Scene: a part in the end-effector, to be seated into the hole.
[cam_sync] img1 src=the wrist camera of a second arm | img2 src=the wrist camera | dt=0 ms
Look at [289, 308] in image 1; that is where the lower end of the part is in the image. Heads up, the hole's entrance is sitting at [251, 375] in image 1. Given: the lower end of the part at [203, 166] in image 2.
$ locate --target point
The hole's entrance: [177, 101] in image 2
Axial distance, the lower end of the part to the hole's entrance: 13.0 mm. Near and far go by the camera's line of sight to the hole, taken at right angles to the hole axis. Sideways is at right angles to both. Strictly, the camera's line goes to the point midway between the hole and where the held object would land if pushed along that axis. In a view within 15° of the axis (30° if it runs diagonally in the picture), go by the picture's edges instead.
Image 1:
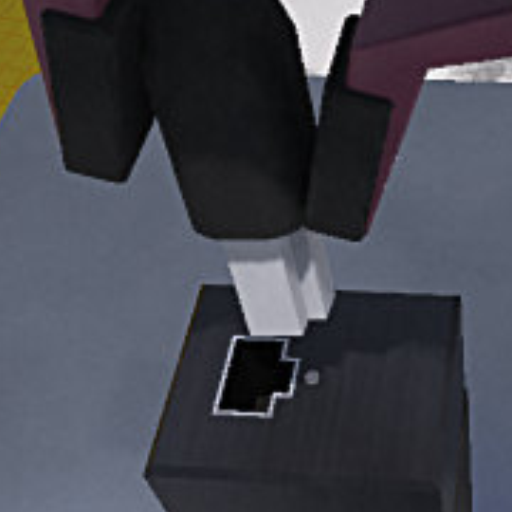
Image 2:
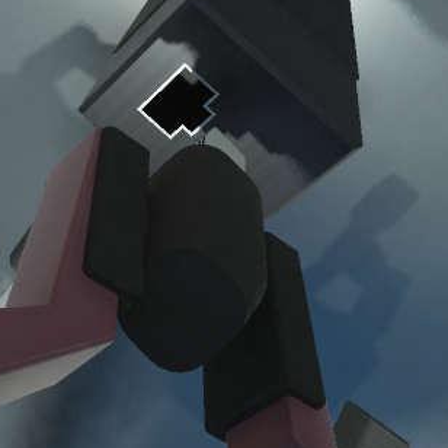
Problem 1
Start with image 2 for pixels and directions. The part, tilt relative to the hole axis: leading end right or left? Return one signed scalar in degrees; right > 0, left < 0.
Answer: -2
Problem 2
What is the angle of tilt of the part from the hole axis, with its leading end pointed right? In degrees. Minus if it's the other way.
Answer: -2
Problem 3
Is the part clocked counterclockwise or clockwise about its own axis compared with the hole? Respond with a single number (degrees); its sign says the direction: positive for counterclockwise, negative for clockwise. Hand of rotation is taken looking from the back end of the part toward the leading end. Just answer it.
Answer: -2
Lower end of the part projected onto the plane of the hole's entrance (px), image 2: [215, 123]
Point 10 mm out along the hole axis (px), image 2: [165, 132]
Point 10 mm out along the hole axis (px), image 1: [235, 331]
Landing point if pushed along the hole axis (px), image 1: [305, 366]
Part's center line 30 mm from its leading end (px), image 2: [188, 260]
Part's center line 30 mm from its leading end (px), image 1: [229, 82]
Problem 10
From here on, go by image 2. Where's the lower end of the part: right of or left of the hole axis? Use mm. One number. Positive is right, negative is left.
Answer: 7
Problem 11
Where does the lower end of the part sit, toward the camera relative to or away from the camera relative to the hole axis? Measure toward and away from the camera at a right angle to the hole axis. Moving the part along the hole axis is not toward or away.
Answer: Away
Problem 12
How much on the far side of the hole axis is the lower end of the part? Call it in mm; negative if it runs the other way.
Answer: 1
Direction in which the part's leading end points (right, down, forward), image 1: [0.10, 0.76, 0.65]
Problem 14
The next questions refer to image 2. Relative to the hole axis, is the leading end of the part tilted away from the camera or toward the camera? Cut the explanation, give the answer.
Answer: Away
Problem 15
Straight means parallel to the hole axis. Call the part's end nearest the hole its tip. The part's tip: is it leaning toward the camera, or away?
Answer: away
